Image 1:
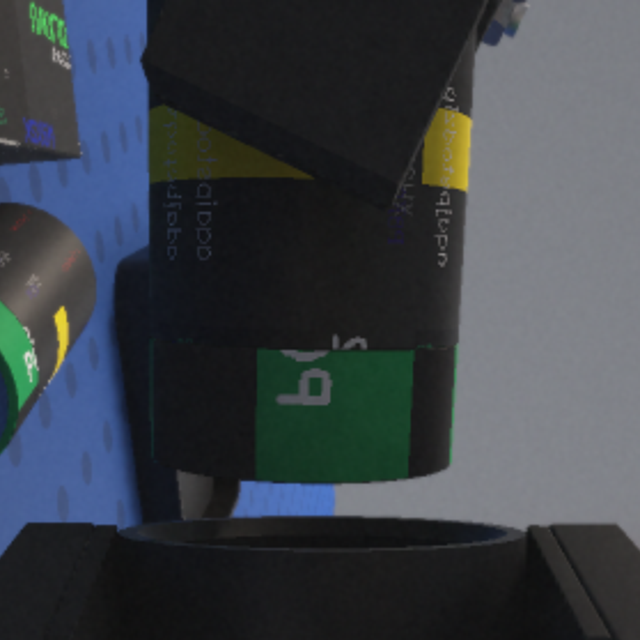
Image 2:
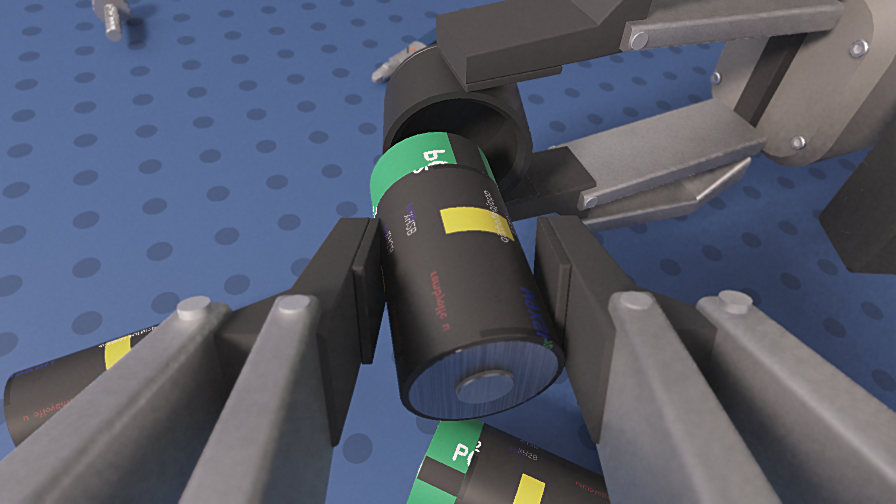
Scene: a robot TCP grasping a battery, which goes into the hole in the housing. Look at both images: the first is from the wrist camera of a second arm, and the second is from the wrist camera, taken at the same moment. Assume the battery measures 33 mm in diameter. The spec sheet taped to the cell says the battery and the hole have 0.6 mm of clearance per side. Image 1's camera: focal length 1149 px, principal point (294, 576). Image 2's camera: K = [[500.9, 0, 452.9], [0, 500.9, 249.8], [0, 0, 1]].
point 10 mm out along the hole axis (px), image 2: (460, 182)
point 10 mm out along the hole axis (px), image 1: (321, 433)
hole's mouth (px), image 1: (321, 530)

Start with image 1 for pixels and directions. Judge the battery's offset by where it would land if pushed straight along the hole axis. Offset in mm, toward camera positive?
-8 mm

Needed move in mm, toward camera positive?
8 mm

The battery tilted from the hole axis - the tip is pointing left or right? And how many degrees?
1 degree left

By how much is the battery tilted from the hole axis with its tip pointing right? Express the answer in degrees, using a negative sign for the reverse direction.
-1

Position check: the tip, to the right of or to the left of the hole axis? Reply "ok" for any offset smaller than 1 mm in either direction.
left

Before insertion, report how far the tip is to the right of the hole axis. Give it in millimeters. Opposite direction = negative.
-2
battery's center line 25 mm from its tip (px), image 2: (448, 248)
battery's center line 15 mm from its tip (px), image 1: (304, 320)
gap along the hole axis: 7 mm
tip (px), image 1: (301, 459)
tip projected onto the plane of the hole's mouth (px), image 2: (429, 165)
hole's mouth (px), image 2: (458, 158)

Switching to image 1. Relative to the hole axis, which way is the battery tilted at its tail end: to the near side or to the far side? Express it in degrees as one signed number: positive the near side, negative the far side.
8

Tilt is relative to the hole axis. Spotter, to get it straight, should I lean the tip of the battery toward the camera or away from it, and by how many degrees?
Toward the camera, 8°
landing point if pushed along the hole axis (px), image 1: (300, 524)
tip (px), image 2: (430, 182)
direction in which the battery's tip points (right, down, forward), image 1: [-0.02, 0.97, 0.26]
